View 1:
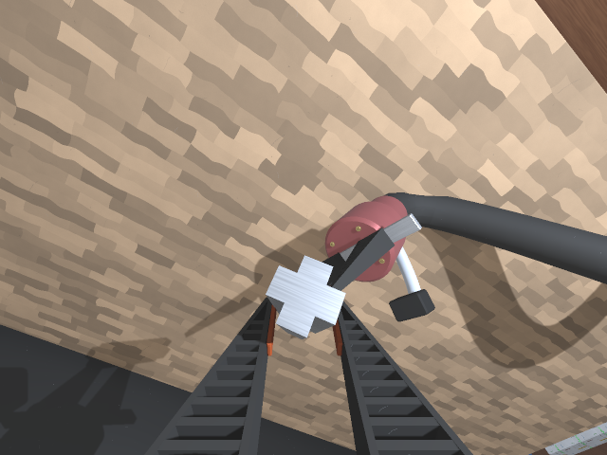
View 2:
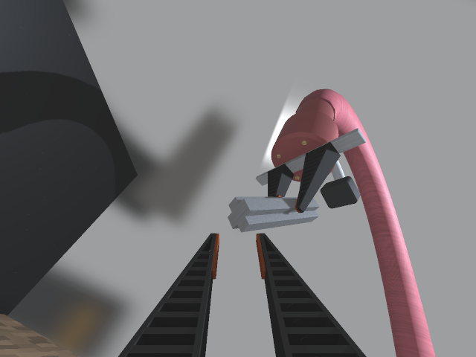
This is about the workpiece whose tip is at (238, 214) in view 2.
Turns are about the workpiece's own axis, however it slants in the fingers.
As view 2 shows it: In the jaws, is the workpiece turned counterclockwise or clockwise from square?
Counterclockwise
